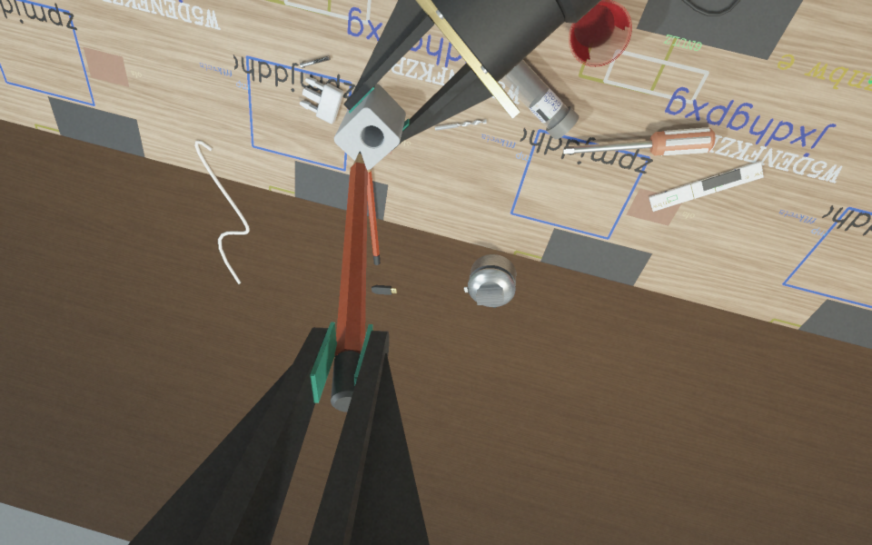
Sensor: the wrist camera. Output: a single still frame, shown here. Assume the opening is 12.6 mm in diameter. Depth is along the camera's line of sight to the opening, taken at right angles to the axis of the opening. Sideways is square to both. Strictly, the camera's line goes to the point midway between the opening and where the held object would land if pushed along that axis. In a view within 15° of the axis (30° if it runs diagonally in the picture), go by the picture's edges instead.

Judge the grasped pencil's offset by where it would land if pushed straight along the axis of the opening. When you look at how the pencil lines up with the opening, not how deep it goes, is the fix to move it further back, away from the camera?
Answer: Yes

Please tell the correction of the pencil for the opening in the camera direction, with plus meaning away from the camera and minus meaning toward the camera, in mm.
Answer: +2 mm

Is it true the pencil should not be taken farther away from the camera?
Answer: No

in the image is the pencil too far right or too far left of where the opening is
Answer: too far left

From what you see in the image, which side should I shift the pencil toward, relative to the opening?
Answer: The right

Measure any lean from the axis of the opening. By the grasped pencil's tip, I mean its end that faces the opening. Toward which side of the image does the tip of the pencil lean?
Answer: Left

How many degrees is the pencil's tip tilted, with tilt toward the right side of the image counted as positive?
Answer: -7°

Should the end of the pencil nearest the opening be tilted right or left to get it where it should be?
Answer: right

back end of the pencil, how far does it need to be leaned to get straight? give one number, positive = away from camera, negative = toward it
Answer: +6°
